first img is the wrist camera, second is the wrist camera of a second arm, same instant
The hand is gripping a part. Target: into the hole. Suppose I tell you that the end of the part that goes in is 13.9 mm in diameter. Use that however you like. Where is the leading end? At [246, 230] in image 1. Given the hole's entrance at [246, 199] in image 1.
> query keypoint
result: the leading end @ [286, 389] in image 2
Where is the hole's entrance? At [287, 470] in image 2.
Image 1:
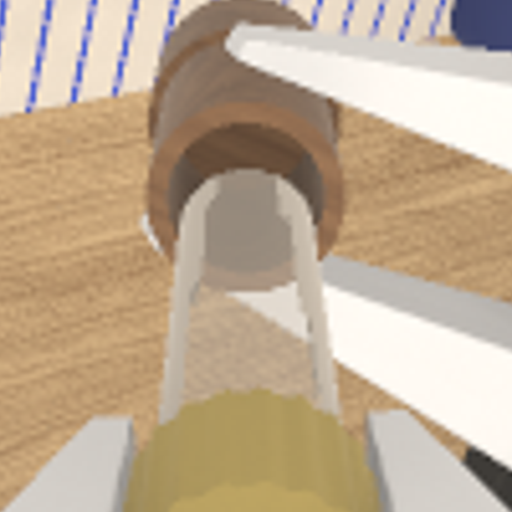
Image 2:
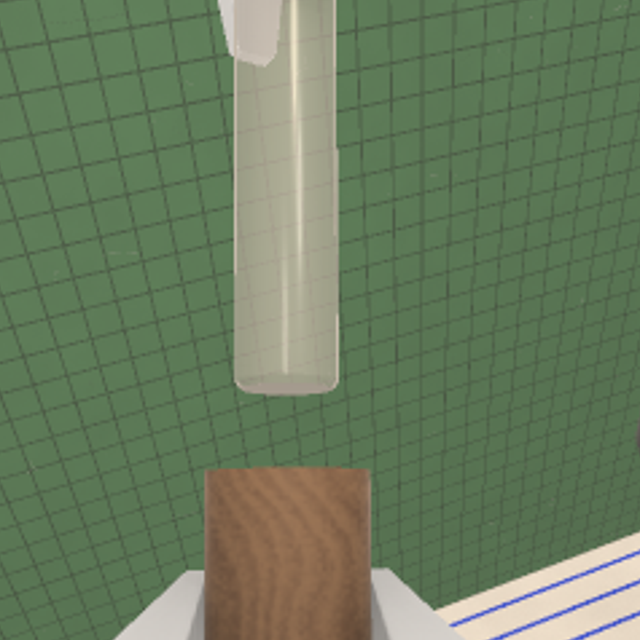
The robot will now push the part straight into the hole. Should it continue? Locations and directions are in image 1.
Yes. It's lined up and straight, so slide it straight in.
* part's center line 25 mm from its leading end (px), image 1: [248, 319]
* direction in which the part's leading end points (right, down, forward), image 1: [-0.04, -0.30, 0.95]
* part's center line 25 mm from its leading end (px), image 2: [286, 206]
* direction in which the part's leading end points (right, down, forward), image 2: [0.01, 1.00, -0.04]
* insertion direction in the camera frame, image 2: [0.01, 1.00, -0.04]
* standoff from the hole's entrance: 0.0111 m
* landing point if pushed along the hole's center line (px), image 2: [287, 470]
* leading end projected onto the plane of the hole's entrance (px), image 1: [246, 199]
